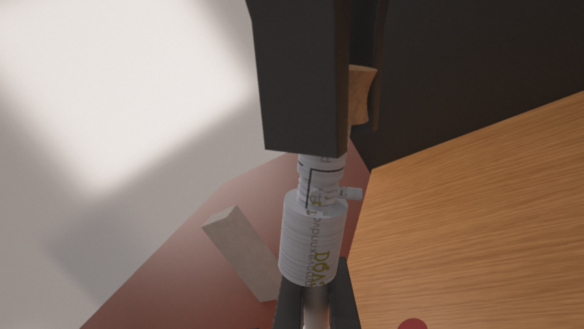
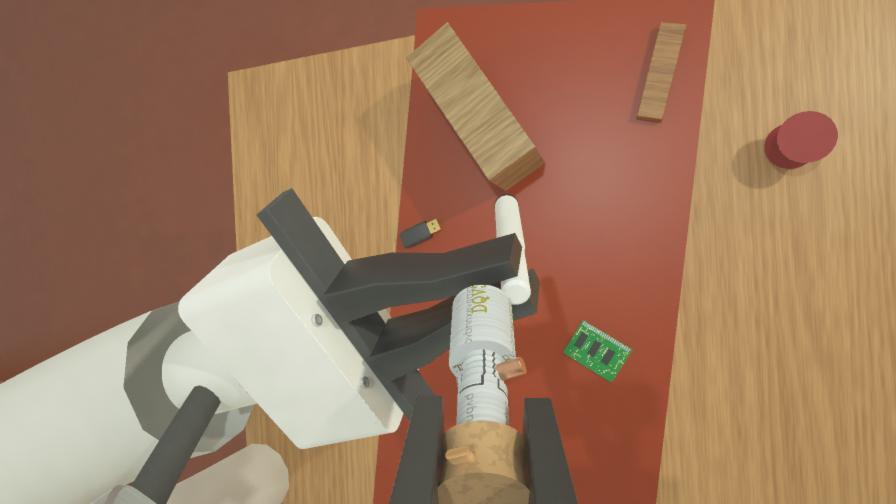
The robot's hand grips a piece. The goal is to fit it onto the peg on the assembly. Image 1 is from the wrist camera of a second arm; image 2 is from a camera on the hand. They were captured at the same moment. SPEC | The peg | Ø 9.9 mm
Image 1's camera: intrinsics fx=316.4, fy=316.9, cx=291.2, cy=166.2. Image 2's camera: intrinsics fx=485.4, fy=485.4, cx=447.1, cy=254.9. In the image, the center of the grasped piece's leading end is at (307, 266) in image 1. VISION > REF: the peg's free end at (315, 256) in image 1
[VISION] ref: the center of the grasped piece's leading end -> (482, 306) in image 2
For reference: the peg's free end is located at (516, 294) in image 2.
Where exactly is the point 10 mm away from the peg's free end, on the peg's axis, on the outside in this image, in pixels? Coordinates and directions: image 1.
(315, 233)
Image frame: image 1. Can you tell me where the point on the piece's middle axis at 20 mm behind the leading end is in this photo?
(314, 214)
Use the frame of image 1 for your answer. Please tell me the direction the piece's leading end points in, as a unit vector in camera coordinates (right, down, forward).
[-0.09, 0.92, 0.38]
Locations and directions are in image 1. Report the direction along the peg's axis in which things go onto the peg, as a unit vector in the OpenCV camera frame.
[0.04, 0.95, 0.32]
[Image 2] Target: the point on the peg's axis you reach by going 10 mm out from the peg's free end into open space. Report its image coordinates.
(517, 311)
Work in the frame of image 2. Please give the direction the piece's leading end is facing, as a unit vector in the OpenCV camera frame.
[0.05, -0.59, 0.81]
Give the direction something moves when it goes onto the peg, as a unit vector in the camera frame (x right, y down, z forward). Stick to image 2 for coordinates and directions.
[0.07, -0.47, 0.88]
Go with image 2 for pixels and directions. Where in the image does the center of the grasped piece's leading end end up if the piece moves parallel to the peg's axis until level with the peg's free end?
(482, 300)
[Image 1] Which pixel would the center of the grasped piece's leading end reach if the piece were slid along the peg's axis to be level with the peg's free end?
(307, 276)
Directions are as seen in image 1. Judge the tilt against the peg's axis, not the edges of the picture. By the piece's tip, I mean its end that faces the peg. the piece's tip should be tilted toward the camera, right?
yes
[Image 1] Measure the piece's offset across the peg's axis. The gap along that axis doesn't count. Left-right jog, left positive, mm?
-3 mm
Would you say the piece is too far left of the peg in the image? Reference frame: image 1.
Yes
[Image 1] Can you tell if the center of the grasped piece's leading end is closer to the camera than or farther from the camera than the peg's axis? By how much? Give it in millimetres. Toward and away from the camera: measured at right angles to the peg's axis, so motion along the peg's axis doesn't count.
11 mm closer
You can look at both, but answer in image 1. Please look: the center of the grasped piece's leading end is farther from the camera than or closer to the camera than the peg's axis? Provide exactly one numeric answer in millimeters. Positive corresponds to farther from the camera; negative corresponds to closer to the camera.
-11
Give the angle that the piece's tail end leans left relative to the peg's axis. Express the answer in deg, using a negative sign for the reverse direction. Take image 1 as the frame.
-7
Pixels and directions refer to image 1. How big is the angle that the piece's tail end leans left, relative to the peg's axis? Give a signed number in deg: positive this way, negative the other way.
-7
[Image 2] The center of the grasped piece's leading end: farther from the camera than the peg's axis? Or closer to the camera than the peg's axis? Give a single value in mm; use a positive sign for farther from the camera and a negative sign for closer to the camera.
2
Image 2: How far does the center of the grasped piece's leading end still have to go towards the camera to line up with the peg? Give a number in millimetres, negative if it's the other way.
2
